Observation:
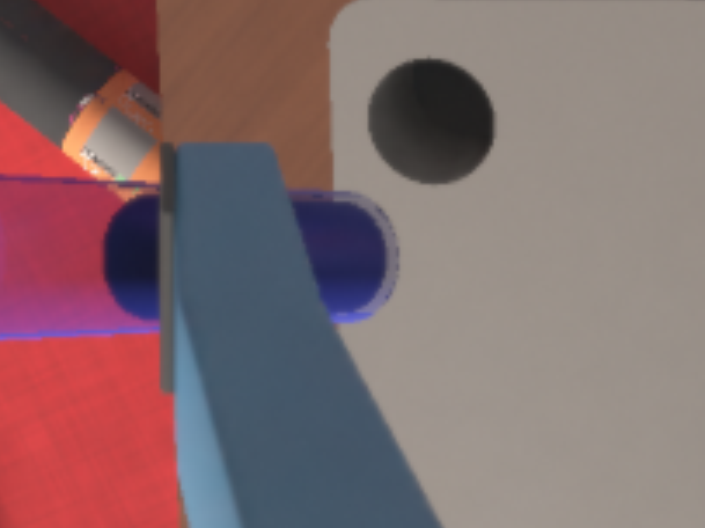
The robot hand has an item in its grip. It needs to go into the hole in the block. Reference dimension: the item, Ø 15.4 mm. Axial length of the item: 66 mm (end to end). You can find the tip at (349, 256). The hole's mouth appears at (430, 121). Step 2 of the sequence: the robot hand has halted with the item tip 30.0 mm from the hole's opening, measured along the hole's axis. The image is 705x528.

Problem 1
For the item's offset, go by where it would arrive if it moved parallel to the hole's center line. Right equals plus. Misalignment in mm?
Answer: -4 mm
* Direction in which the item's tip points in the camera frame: [0.64, 0.14, 0.75]

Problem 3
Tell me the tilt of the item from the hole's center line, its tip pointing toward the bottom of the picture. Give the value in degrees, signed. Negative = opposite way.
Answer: 12.8
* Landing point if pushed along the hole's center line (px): (402, 195)
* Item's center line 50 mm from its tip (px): (65, 256)
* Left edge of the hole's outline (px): (367, 117)

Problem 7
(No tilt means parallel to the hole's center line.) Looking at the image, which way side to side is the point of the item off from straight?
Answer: Right

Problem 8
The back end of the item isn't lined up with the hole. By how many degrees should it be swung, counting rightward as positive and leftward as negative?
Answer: +20.8°
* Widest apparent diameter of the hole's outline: 131 px
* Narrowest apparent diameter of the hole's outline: 123 px
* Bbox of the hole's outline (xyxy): [367, 58, 495, 184]
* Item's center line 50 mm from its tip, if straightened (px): (222, 403)

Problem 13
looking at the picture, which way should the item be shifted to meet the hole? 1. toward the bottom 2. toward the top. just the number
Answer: 2

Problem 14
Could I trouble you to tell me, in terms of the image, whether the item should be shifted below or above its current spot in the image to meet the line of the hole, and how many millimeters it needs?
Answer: Above, 10 mm
